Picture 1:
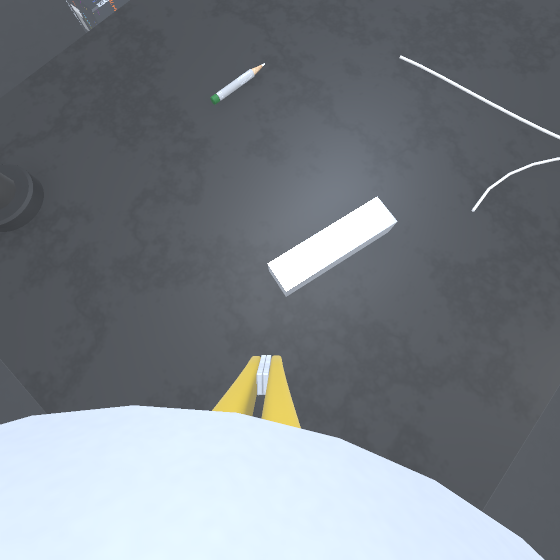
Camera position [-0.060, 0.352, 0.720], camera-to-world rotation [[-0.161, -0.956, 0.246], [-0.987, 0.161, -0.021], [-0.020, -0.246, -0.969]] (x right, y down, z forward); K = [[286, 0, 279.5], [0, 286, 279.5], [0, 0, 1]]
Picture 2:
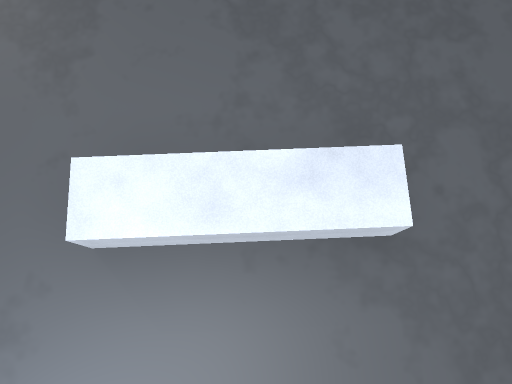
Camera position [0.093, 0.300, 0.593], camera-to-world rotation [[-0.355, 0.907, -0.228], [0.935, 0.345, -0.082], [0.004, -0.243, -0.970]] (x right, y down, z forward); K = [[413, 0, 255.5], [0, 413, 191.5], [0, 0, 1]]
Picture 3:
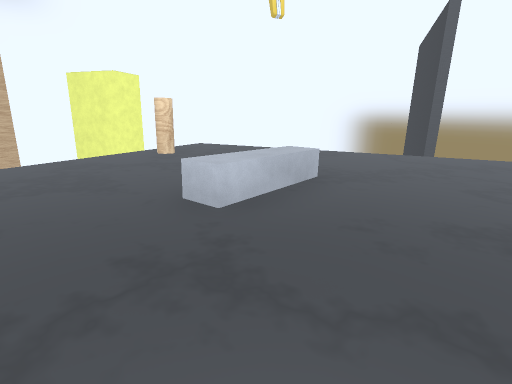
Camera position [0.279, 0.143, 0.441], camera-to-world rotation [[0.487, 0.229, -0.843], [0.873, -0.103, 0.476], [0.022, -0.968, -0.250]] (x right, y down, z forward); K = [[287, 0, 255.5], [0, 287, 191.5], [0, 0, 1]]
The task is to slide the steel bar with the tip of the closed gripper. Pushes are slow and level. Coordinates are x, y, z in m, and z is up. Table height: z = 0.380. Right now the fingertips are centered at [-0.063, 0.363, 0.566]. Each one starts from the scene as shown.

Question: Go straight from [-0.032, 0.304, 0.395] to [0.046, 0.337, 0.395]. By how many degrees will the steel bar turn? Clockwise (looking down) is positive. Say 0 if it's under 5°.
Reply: 25

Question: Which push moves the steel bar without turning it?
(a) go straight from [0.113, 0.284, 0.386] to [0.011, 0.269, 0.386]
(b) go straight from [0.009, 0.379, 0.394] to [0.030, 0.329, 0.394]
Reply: (b)

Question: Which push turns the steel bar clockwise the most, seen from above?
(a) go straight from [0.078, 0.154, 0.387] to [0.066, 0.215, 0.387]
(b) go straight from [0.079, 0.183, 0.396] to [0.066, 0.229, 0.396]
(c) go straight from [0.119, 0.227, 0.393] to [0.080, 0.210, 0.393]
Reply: (c)

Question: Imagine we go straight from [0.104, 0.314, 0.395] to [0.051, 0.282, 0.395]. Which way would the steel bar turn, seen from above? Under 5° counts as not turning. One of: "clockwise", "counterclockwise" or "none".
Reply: counterclockwise

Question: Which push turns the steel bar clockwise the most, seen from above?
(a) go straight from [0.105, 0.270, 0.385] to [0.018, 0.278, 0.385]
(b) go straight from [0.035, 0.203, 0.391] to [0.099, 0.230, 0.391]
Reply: (a)

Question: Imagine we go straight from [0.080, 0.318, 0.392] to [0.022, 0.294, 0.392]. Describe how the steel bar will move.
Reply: It slides, and turns counterclockwise by about 35° (seen from above).

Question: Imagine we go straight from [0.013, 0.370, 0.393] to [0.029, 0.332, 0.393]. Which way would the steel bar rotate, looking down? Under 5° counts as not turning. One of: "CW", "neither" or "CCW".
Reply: neither

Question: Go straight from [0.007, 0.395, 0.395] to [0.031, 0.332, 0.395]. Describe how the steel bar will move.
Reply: It slides along with almost no turn.

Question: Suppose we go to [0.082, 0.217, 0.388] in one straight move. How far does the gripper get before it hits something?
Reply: About 0.236 m
